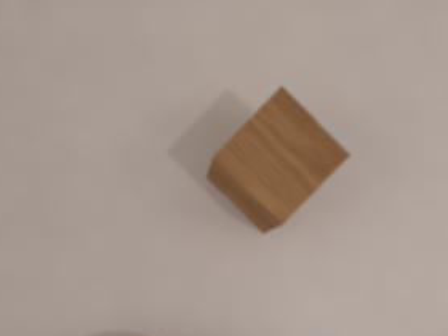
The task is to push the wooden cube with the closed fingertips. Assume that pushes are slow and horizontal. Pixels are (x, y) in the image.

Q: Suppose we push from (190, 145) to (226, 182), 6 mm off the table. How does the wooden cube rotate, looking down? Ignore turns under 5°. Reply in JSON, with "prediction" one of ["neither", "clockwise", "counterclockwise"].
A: {"prediction": "counterclockwise"}
